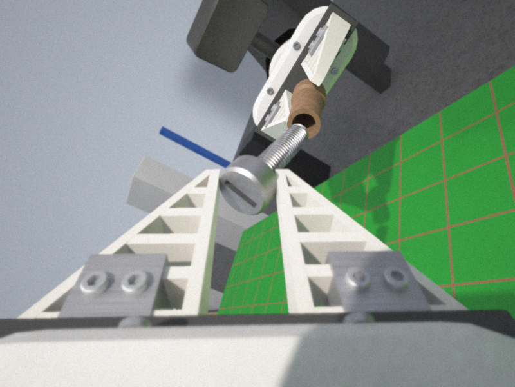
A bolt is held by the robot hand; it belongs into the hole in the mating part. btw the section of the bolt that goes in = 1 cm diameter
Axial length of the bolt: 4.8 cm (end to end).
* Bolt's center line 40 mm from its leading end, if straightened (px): (287, 188)
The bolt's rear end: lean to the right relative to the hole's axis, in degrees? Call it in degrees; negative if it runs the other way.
-18
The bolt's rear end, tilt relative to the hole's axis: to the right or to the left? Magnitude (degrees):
Left, 18°
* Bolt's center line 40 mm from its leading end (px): (252, 181)
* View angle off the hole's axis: 25°
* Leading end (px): (298, 133)
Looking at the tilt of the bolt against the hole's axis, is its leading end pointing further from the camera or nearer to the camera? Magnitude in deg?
Nearer, 2°
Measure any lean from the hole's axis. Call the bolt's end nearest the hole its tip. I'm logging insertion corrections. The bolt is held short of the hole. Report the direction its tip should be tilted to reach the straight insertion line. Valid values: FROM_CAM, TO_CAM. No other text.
FROM_CAM
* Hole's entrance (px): (303, 124)
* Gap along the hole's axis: 11.0 mm
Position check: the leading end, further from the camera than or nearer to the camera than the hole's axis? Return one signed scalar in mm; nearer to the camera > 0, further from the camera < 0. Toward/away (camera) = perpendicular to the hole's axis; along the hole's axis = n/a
0.5
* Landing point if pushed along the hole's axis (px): (300, 123)
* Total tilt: 18°
